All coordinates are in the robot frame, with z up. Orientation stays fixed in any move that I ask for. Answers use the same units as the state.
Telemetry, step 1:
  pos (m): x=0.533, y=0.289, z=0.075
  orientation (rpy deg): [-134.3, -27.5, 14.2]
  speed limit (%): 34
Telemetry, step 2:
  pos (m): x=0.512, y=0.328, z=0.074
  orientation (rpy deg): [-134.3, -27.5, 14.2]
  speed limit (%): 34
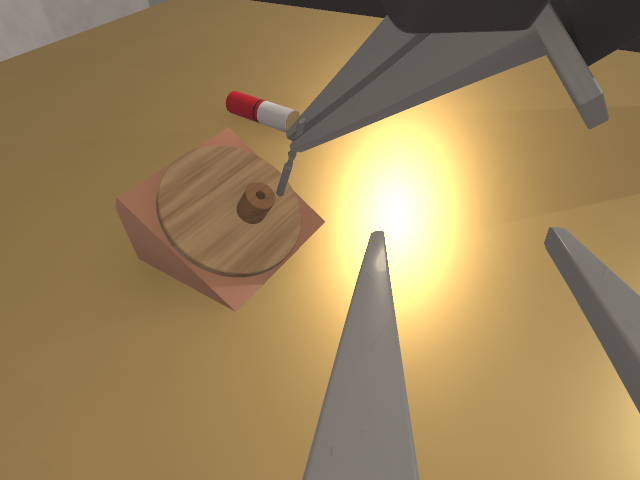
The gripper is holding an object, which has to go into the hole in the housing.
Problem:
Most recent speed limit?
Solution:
34%

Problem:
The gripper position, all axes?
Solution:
x=0.512, y=0.328, z=0.074
